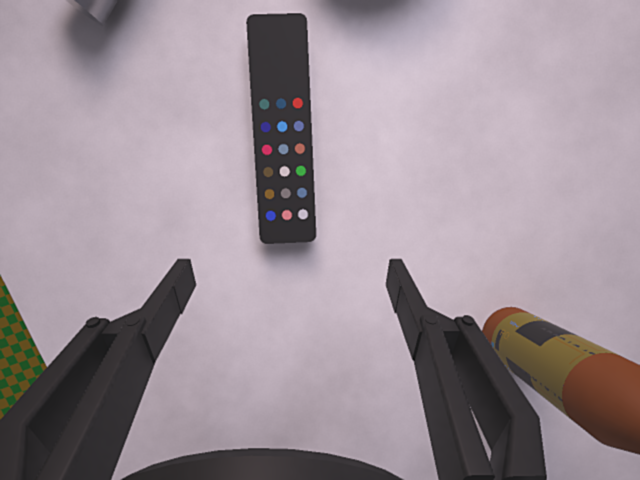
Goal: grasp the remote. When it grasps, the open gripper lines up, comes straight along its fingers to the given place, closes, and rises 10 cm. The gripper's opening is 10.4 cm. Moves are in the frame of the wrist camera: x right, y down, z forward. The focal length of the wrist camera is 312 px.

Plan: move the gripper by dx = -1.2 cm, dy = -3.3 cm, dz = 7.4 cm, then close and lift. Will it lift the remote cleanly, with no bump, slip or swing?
Yes.
